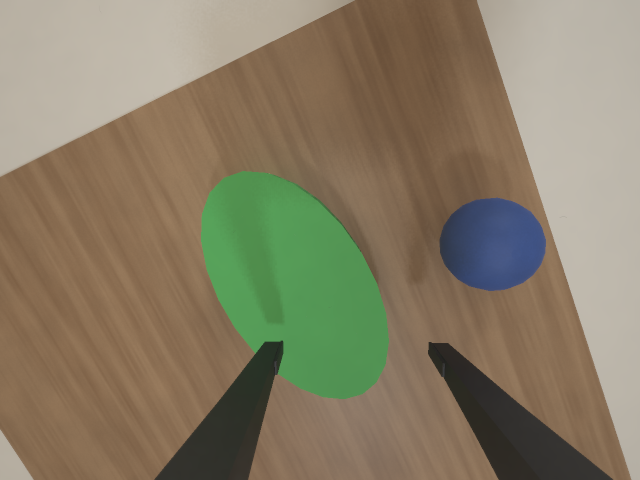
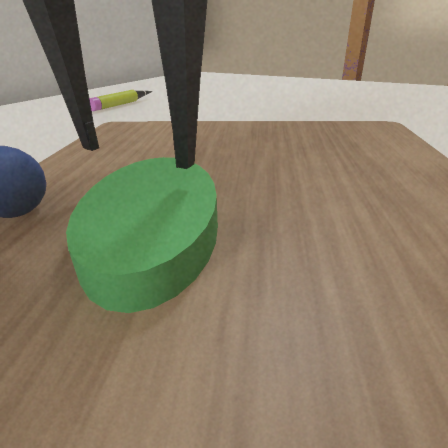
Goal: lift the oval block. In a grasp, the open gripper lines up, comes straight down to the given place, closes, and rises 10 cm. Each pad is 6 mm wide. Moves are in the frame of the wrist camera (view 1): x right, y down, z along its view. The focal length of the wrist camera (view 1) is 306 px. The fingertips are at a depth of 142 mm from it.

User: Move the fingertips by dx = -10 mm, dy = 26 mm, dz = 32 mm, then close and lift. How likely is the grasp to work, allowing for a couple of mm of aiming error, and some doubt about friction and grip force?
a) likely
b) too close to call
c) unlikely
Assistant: c
